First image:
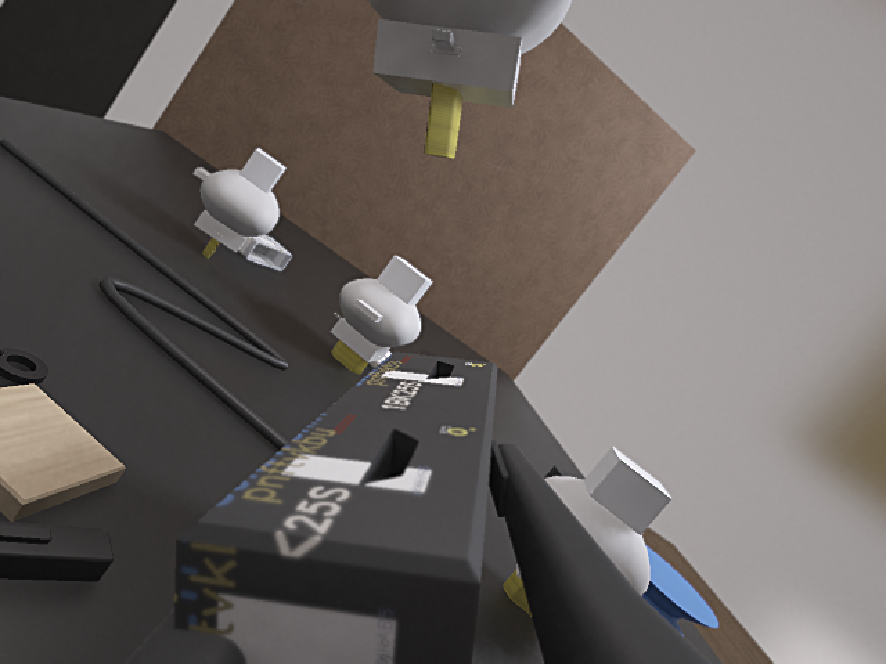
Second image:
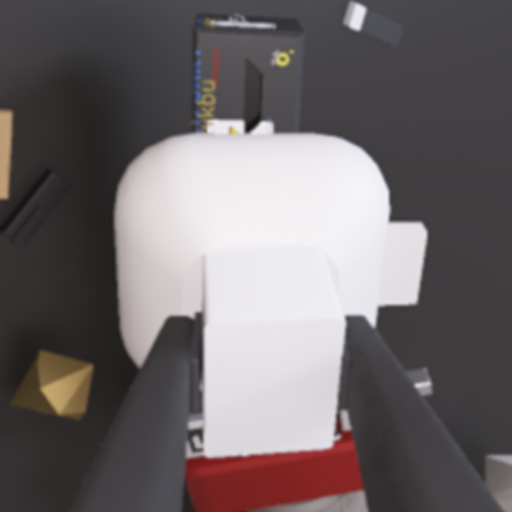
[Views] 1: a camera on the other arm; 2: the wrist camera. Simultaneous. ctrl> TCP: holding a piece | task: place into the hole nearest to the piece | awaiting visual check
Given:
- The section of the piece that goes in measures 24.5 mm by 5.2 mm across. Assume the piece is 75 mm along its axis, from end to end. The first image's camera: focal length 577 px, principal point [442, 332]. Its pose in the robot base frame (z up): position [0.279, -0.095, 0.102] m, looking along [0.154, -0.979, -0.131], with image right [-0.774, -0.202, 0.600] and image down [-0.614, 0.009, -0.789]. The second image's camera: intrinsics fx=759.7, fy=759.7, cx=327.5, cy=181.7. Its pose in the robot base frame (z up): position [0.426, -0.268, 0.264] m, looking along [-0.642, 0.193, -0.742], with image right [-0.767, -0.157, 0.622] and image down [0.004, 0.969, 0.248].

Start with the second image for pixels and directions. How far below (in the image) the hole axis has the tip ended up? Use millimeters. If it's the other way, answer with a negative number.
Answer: 5
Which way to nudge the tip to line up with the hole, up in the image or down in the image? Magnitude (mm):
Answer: up, 5 mm
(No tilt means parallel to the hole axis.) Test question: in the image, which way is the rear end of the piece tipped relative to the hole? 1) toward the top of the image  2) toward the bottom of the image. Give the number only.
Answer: 2
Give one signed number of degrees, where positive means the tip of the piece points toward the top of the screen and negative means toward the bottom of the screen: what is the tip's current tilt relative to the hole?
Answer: 7.5
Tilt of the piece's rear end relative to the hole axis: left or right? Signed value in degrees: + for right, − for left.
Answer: 3.2
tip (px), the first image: [441, 156]
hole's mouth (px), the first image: [442, 370]
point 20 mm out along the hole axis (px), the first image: [448, 295]
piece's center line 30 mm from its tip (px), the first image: [459, 19]
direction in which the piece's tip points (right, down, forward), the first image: [-0.14, 0.95, 0.27]
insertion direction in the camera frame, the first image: [-0.09, 0.99, 0.14]
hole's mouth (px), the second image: [252, 99]
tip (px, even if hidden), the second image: [238, 172]
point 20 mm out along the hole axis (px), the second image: [254, 114]
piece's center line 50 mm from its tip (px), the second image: [257, 292]
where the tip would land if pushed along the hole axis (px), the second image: [237, 116]
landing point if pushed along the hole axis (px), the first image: [422, 373]
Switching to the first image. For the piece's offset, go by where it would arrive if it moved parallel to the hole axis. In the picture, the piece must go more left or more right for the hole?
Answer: More right
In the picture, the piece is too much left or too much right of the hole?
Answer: Too much left
